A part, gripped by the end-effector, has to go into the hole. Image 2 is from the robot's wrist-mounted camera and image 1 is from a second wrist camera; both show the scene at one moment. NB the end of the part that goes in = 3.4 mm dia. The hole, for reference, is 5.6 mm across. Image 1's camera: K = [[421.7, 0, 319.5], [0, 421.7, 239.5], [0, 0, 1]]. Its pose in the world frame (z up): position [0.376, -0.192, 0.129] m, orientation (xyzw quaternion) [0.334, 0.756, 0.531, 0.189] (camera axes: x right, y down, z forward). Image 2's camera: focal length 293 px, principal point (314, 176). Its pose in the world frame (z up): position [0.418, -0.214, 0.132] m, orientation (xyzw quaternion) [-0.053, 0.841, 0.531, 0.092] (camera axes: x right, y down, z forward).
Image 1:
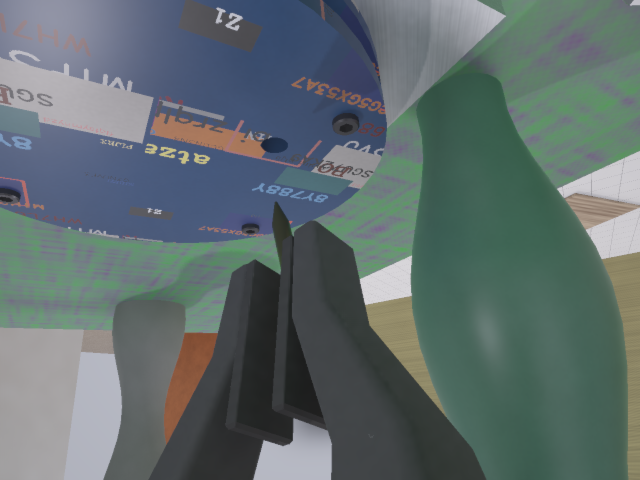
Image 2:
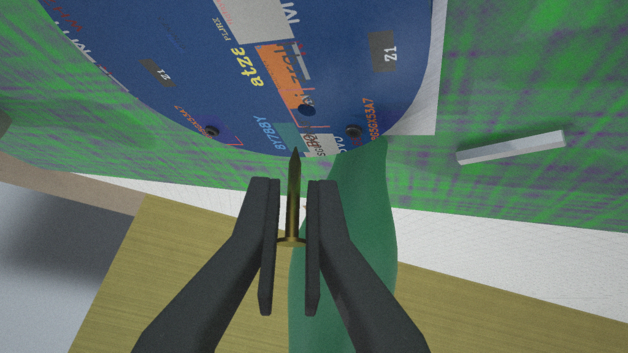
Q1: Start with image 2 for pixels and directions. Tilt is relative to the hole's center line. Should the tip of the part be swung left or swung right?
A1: It should be swung right.

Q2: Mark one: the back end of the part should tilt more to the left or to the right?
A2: left
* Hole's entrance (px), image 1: (274, 145)
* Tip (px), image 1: (275, 202)
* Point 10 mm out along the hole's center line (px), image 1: (276, 188)
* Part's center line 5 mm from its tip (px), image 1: (280, 223)
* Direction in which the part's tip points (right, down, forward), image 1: [-0.23, -0.86, 0.46]
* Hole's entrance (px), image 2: (306, 110)
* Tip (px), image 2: (295, 146)
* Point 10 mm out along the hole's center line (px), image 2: (298, 138)
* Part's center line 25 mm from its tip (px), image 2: (291, 237)
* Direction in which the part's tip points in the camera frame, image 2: [0.02, -0.92, 0.40]
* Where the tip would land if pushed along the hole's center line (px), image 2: (306, 110)
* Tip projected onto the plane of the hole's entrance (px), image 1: (273, 145)

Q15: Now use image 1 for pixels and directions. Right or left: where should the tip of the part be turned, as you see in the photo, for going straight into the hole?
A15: right

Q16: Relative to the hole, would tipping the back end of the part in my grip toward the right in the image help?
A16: No
